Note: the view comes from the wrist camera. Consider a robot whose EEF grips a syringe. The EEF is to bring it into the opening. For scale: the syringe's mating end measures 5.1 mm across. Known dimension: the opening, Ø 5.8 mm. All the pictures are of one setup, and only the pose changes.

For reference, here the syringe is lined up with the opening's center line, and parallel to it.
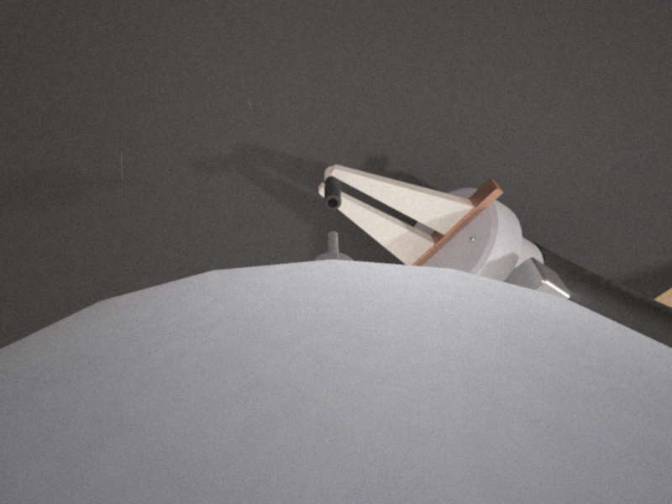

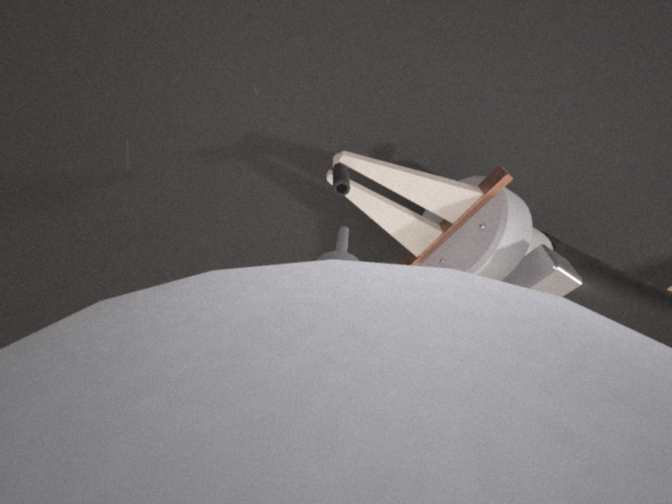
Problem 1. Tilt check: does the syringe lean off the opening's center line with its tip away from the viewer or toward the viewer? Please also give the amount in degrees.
toward, 4°

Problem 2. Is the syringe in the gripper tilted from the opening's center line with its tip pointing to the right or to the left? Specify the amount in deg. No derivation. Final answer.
right, 7°

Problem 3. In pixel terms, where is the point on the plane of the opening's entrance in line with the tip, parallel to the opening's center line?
(342, 194)

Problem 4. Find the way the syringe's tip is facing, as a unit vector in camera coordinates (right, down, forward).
[0.10, -0.71, 0.70]

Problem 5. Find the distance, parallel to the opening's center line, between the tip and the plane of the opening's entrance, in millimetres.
29.9 mm

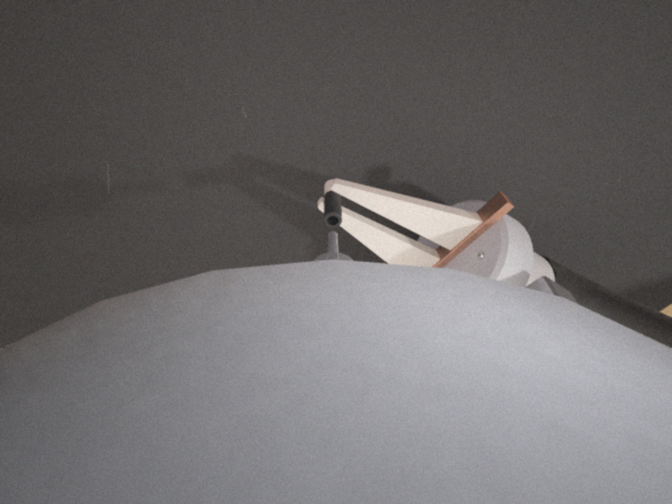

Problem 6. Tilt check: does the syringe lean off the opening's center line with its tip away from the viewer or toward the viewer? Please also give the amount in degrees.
0°

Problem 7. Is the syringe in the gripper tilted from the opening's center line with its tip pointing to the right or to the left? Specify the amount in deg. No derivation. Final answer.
0°

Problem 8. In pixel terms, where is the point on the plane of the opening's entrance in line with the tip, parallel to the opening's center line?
(332, 220)

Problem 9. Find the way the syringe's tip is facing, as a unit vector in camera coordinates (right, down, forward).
[-0.01, -0.66, 0.75]

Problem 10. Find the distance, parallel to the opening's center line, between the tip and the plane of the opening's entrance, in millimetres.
10.9 mm

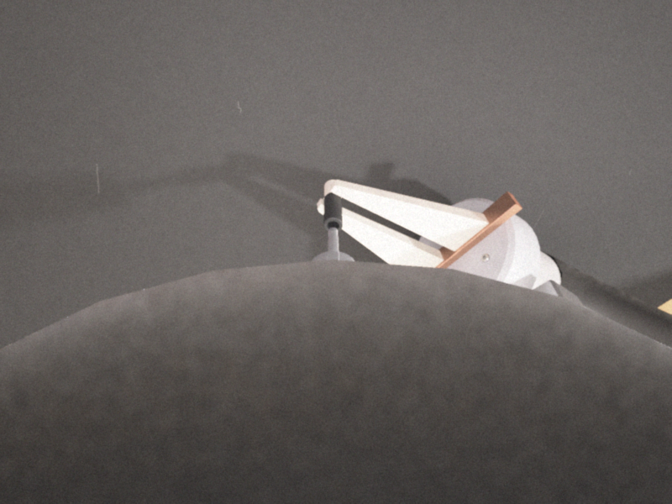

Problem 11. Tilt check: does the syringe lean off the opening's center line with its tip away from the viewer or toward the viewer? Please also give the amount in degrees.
0°

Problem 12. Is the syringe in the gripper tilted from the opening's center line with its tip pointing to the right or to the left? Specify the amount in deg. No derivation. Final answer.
0°

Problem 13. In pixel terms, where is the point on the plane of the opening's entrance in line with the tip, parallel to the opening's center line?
(333, 226)

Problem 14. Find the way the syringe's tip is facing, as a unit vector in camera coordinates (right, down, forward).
[-0.01, -0.69, 0.72]

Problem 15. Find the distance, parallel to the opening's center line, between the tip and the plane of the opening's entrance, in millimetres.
3.5 mm

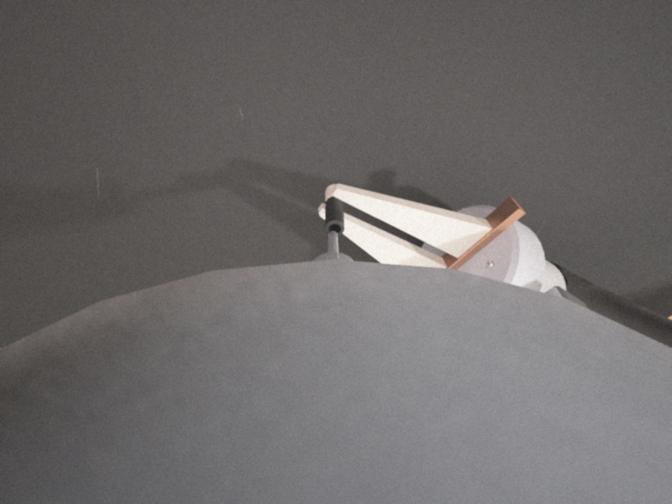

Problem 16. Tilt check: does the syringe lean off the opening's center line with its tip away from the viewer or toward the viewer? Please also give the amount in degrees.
0°

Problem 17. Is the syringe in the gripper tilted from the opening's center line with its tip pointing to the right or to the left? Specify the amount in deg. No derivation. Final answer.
0°

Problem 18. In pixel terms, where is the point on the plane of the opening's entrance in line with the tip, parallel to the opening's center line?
(332, 233)

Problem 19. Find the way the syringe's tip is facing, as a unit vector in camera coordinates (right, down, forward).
[-0.01, -0.66, 0.75]

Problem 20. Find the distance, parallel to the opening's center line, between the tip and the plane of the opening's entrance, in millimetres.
0.6 mm
